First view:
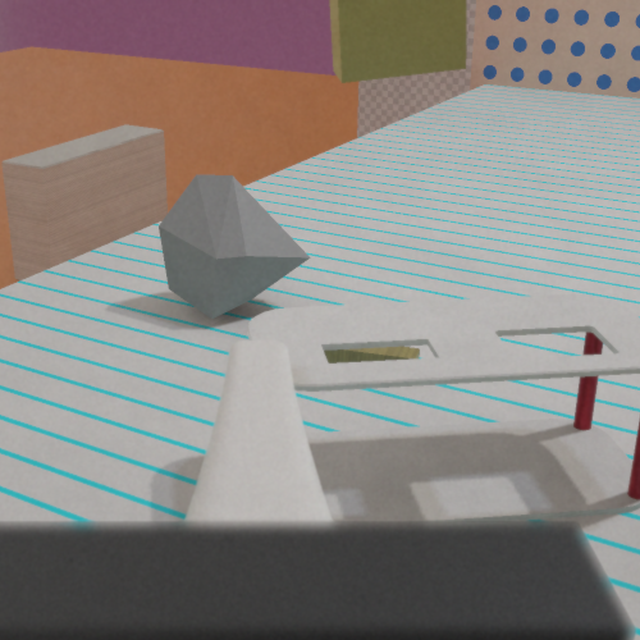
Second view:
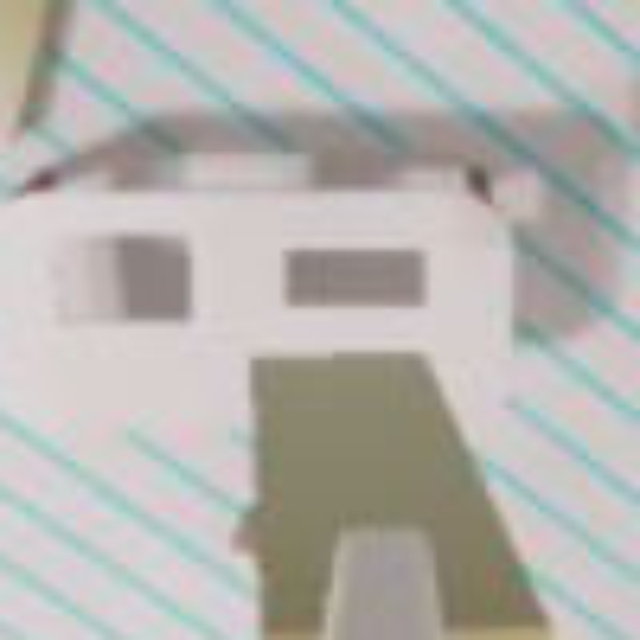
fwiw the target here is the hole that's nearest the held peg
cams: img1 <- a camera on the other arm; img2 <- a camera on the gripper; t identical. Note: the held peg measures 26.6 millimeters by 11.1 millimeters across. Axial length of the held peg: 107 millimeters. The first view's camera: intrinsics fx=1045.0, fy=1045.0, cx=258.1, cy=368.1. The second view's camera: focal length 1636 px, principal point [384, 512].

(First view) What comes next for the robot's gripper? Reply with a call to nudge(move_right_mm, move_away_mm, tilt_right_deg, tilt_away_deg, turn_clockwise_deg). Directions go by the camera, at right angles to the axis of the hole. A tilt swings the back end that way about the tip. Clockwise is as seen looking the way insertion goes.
nudge(-1.5, -0.4, 4, 5, 0)
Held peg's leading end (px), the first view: [398, 70]
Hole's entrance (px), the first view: [379, 350]
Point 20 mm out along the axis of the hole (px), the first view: [382, 273]
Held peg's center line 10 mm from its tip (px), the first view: [397, 22]
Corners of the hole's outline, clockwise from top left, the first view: [320, 344], [427, 338], [439, 357], [328, 363]
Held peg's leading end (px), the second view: [337, 388]
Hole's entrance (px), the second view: [355, 278]
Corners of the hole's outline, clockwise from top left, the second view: [283, 249], [425, 249], [425, 307], [285, 307]
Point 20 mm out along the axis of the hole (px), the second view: [353, 306]
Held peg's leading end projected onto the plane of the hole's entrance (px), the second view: [346, 278]
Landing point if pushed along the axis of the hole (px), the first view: [385, 350]
